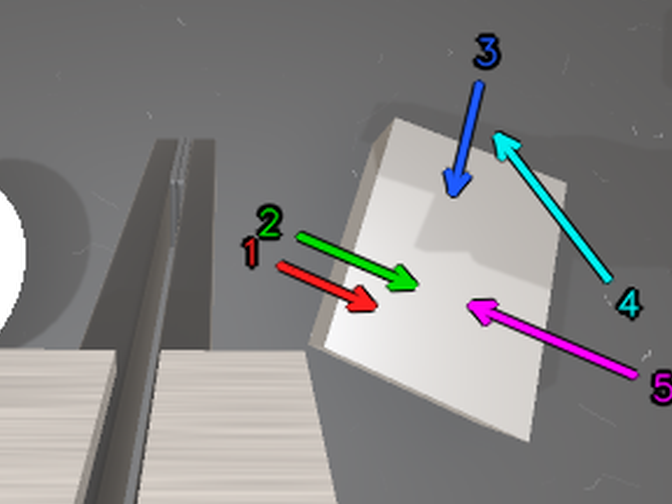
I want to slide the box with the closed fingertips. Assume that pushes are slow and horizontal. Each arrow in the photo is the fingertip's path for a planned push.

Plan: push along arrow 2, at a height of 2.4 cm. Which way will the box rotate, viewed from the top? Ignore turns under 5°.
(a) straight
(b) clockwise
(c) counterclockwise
c
